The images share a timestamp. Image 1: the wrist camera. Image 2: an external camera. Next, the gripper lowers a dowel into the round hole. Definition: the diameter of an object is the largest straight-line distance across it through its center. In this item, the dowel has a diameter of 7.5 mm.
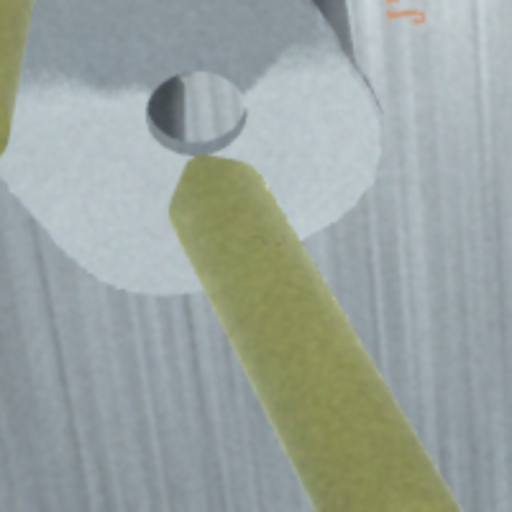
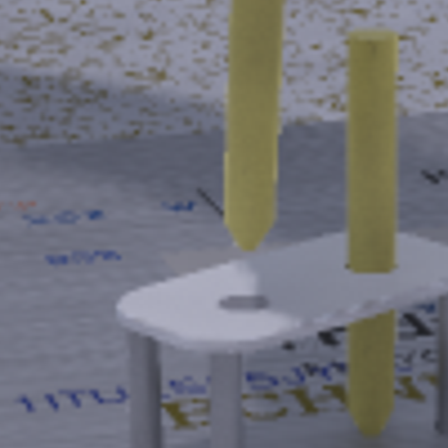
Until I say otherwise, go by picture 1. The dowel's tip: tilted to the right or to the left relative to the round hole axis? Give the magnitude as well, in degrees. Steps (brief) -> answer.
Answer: Tip at x=200, y=170
30 mm back along its center line: x=340, y=425
If it were straight, that would be at x=199, y=449
The difference has a component of 142.2 px to the right
At about 16.18 px/mm, that's 142.2 / 16.18 = 8.8 mm
Its back end leans asin(8.8 / 30) = 17° that way, so its tip points to the left
Final answer: 17 degrees left
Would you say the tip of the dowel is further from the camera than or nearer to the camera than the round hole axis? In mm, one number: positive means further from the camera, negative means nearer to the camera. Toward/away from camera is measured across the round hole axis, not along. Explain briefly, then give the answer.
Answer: Picture 1: tip at x=200, y=170, round hole at x=196, y=114
Picture 2: tip at x=247, y=245, round hole at x=244, y=303
Let g be the gap along the axis, d the offset away from picture 1's camera, and s the offset to the right in picture 1
s ≈ 0.3 mm
In picture 1 it looks 4.3 mm out along the axis: 0.54 g + 0.84 d = 4.3
In picture 2 it looks 8.3 mm out along the axis: 0.95 g - 0.05 d - 0.31 s = 8.3
Solving: g = 8.8 mm, d = -0.5 mm
Final answer: -0.5
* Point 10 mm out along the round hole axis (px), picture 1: x=195, y=185
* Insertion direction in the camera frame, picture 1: [-0.16, -0.43, 0.89]
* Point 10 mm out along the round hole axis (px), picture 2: x=243, y=236
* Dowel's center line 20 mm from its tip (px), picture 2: x=252, y=124
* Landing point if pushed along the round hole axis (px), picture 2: x=248, y=303
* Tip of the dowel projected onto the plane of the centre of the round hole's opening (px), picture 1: x=200, y=108
